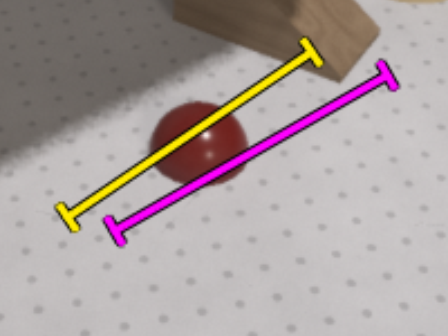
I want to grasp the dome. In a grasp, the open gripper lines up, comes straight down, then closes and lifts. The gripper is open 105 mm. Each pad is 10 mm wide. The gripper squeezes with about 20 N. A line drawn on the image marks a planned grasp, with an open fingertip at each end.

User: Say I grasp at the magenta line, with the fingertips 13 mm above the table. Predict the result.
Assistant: The fingers miss it, and close on air.
